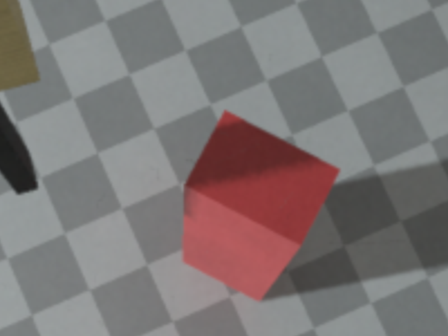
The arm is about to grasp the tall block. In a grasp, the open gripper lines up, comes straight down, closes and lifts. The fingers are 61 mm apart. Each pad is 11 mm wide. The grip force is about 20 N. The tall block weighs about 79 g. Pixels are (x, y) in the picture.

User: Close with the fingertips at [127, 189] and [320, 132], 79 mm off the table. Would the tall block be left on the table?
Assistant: Yes.
